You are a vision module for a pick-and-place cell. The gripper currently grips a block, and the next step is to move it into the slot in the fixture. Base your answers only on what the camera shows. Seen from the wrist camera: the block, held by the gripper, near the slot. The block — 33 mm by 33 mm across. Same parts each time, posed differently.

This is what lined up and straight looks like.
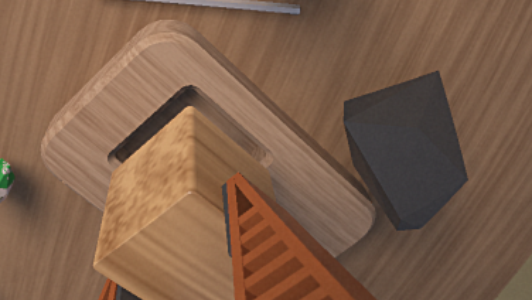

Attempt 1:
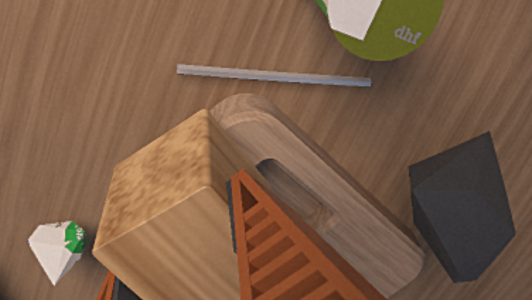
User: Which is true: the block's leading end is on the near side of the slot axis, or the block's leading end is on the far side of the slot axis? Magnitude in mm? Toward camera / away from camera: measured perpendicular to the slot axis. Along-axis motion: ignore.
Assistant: near side, 22.9 mm
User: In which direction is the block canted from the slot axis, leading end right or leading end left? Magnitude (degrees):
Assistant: right, 1°
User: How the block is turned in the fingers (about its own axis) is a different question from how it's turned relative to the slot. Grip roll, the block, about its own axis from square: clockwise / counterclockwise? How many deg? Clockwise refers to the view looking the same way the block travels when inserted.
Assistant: clockwise, 8°
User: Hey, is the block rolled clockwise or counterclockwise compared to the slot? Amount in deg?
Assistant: clockwise, 8°
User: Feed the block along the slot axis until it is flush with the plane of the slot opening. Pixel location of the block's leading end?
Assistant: (192, 172)

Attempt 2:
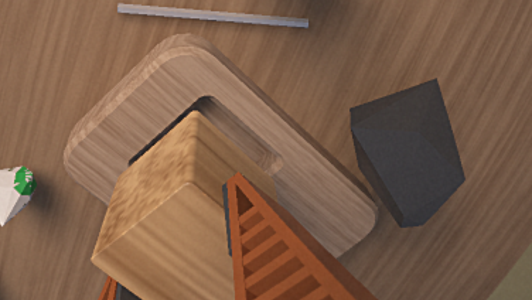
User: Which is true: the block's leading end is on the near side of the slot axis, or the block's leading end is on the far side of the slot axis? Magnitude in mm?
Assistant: near side, 4.7 mm
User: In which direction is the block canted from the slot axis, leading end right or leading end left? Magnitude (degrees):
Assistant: right, 4°
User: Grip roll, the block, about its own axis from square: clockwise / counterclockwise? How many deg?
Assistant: 0°
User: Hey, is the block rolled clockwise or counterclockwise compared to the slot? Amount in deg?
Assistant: 0°
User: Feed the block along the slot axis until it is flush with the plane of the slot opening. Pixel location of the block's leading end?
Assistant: (193, 153)

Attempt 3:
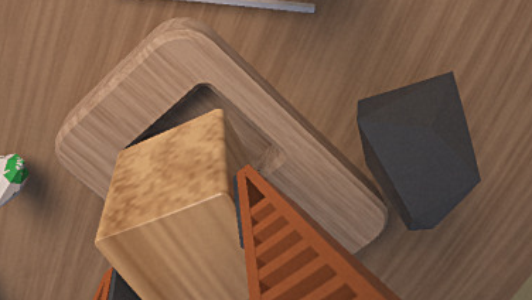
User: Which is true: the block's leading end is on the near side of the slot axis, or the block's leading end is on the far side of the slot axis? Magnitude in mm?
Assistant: far side, 0.4 mm
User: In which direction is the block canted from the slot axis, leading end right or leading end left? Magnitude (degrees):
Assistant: 0°
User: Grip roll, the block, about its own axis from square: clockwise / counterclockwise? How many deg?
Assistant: clockwise, 17°
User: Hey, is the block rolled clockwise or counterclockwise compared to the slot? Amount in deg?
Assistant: clockwise, 17°
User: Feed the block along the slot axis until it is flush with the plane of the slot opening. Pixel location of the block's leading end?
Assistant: (195, 158)

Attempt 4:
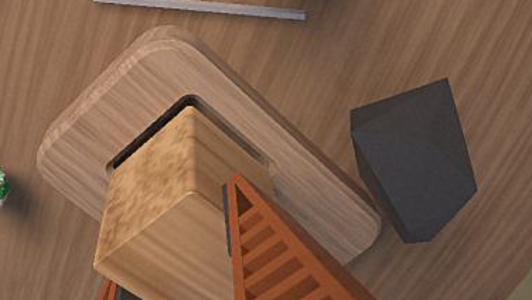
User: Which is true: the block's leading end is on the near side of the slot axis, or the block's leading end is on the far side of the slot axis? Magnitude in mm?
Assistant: far side, 0.1 mm
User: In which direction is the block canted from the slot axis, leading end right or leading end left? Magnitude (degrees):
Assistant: 0°
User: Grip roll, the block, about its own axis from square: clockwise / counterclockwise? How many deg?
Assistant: 0°
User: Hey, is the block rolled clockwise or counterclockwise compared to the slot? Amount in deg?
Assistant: 0°
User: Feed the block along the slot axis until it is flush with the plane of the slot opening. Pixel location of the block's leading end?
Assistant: (190, 170)

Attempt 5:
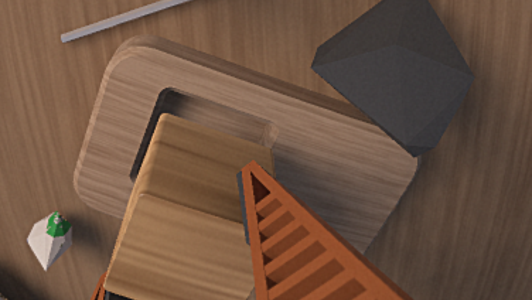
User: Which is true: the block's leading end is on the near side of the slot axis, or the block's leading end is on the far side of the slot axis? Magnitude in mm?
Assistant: 0.0 mm
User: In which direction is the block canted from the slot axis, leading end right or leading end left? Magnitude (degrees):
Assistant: 0°
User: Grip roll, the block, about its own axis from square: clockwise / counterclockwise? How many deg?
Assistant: counterclockwise, 25°
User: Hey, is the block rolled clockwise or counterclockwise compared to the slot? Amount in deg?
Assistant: 0°
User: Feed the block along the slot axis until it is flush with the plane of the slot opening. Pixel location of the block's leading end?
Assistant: (201, 155)

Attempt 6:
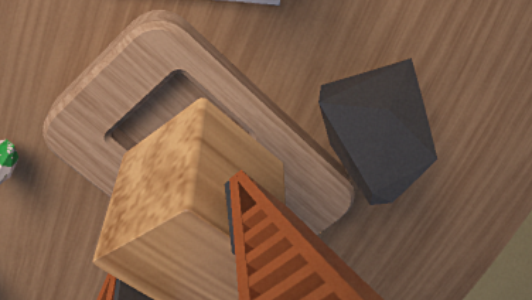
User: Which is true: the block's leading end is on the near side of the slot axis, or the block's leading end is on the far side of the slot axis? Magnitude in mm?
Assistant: near side, 6.9 mm
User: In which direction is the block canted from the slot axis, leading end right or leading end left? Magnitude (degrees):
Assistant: right, 6°
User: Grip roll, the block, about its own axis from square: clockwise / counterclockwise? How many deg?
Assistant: 0°
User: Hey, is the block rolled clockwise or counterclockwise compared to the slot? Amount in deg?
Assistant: 0°
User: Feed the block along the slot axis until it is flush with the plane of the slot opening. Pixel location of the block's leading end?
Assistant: (200, 120)

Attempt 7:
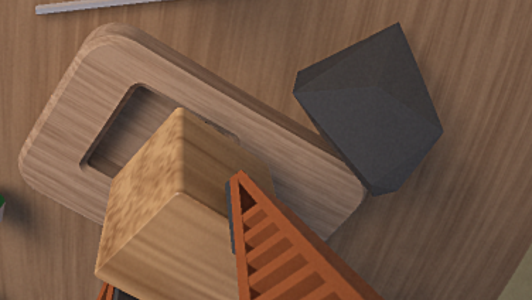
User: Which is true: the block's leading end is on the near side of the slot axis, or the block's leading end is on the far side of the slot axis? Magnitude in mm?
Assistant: far side, 0.3 mm
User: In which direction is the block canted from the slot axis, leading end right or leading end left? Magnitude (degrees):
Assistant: 0°
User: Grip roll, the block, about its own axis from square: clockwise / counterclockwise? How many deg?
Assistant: counterclockwise, 6°
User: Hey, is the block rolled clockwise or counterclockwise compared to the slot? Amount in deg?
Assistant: clockwise, 5°
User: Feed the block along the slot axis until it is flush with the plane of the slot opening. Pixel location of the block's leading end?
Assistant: (189, 157)
